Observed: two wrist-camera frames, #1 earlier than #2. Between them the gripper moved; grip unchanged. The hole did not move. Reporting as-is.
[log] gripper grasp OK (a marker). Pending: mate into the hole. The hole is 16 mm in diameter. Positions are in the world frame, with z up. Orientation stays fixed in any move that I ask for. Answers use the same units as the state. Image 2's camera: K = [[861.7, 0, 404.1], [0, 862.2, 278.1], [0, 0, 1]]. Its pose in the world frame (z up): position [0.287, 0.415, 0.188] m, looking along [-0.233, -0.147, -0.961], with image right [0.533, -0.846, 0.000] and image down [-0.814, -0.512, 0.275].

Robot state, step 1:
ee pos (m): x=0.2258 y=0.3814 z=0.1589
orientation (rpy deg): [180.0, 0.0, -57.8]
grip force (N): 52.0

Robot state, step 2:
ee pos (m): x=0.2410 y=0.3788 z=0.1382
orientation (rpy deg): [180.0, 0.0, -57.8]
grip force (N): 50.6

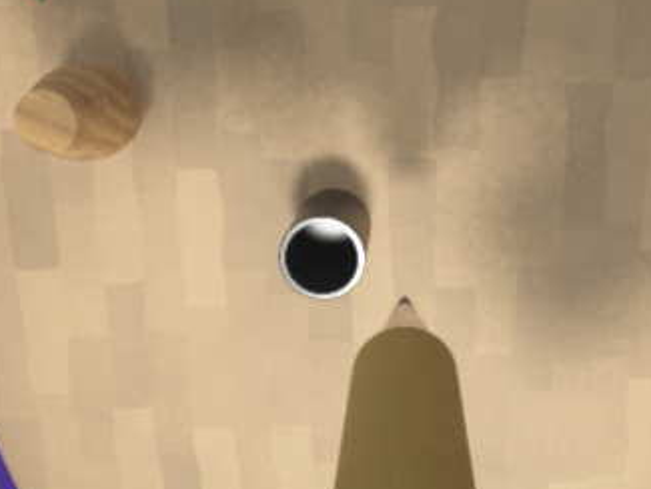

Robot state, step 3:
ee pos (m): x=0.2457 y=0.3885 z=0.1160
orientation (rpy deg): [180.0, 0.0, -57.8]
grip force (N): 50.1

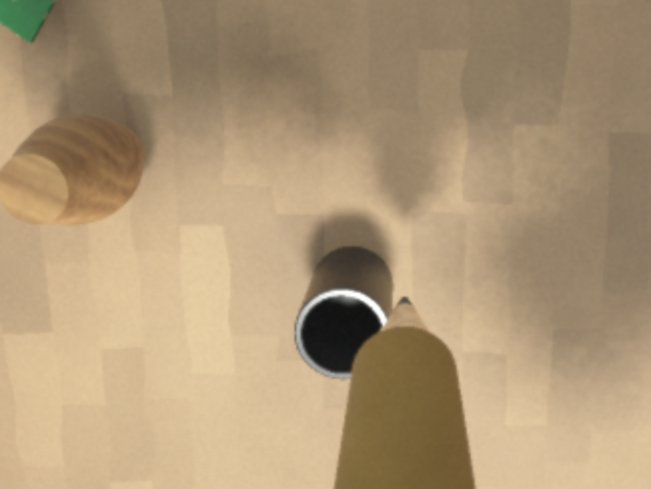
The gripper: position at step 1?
x=0.2258 y=0.3814 z=0.1589
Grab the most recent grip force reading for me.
50.1 N
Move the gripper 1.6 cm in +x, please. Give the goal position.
x=0.2617 y=0.3885 z=0.1160
